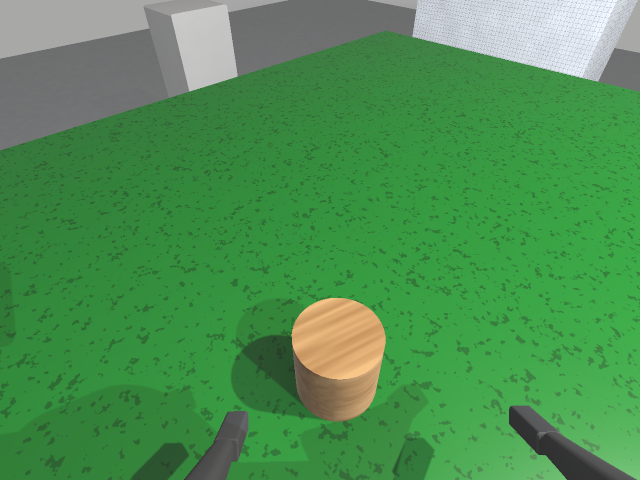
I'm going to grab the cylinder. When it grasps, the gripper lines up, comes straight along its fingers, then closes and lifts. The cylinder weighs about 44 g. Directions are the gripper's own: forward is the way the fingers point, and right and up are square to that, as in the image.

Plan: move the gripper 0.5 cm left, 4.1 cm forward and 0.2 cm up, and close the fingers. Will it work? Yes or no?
Yes

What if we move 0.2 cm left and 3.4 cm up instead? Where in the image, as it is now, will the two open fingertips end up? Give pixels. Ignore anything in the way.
(242, 338) and (505, 333)

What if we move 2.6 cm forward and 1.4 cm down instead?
(258, 420) and (481, 416)
